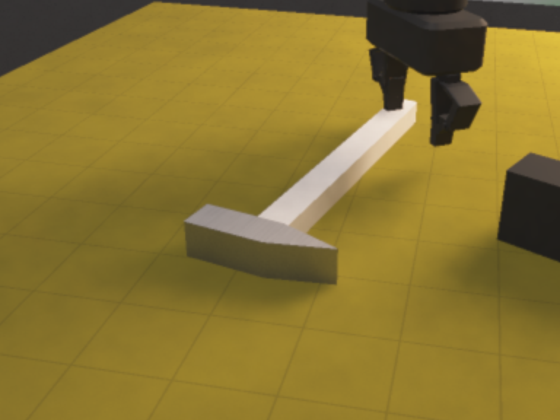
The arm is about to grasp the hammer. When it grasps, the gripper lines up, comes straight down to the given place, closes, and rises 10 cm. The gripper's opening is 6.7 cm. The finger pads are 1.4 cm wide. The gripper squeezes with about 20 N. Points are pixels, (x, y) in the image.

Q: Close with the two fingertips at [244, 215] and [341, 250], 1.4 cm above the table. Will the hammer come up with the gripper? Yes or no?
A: Yes
